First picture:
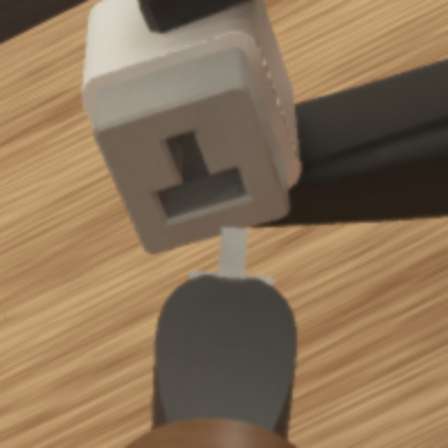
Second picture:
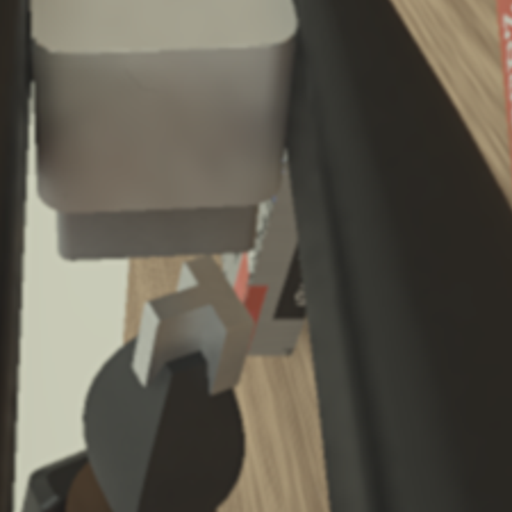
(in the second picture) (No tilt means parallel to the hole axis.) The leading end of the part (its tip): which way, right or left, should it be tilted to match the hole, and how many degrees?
Left, 6°

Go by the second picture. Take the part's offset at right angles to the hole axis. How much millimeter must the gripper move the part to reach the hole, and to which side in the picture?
4.1 mm to the left

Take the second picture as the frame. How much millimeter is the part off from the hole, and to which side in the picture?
4.1 mm to the right

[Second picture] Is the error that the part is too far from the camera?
No

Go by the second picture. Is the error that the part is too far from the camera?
No
